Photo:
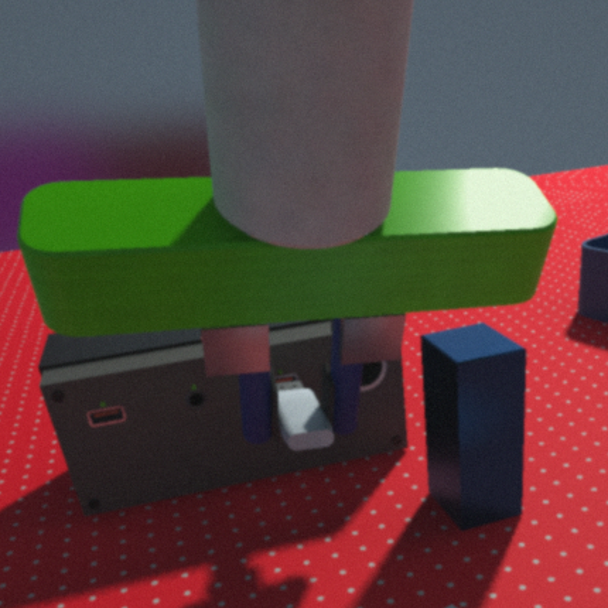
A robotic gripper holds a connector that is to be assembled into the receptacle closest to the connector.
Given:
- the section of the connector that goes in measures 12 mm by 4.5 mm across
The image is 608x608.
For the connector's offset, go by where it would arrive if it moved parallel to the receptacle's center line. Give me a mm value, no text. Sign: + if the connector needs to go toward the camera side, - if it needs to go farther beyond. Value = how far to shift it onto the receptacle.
-3
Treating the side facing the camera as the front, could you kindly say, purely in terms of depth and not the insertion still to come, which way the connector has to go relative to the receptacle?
Toward the back
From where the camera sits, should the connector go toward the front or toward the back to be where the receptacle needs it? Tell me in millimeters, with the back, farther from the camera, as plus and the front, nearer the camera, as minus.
+3 mm
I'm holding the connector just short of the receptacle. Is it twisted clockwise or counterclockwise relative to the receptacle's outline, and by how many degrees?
Clockwise, 4.9 degrees.
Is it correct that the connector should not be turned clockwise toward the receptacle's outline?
Yes
